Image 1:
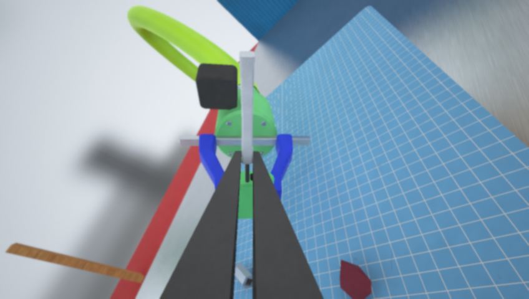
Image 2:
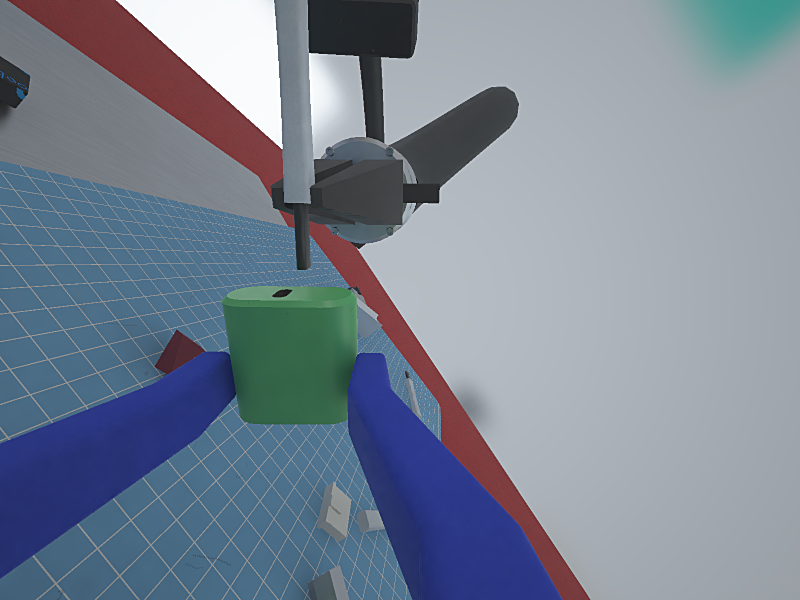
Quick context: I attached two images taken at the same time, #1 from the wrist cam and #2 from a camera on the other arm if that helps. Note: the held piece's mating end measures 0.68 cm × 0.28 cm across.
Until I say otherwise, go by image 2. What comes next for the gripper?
Move the held piece 6 mm left and 6 mm towards the camera. Then guide it straight in.
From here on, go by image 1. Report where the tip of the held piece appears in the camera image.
x=247, y=179
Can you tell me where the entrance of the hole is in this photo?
x=252, y=177
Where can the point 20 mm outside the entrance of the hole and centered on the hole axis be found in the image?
x=253, y=154
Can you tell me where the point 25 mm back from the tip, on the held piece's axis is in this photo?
x=247, y=148
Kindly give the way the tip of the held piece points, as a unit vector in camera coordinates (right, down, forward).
[-0.05, 0.79, 0.61]
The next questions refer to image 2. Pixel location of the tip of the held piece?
x=304, y=268
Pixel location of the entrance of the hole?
x=282, y=293
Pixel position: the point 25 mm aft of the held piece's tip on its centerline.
x=299, y=172
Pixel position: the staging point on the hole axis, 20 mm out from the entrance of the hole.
x=274, y=214
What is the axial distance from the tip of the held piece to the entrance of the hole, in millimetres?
5
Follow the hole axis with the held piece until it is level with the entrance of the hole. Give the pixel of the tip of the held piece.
x=305, y=286
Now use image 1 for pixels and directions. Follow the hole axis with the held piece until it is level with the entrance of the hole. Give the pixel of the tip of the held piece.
x=247, y=184
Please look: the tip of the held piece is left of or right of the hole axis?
left
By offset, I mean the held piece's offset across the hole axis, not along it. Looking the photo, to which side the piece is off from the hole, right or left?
Left
